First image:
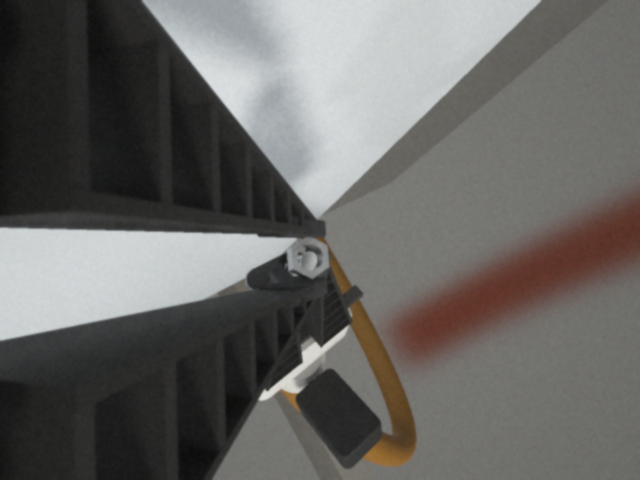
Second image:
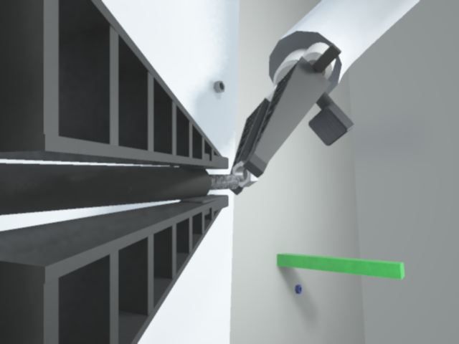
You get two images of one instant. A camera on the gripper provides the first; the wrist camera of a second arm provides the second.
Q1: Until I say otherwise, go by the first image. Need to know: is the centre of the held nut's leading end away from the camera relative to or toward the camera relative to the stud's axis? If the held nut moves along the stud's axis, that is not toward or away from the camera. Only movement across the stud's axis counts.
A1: Toward
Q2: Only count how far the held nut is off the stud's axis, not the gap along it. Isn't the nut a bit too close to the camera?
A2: Yes
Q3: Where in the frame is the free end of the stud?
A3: (309, 261)
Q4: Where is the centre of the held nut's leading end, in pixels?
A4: (305, 259)
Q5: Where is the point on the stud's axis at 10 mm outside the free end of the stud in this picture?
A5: (318, 258)
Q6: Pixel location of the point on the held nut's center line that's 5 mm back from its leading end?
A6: (309, 257)
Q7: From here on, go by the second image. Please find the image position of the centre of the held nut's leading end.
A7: (241, 174)
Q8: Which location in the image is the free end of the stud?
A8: (234, 181)
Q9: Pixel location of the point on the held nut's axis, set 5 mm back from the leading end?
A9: (246, 174)
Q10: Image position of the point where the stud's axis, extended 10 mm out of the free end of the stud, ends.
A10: (246, 181)
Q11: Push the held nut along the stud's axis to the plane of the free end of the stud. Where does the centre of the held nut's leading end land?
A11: (230, 174)
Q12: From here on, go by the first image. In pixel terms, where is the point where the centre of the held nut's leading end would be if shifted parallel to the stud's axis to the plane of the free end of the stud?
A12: (298, 261)
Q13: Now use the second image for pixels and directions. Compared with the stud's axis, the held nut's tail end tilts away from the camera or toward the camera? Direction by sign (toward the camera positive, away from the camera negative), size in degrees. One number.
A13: -0.7
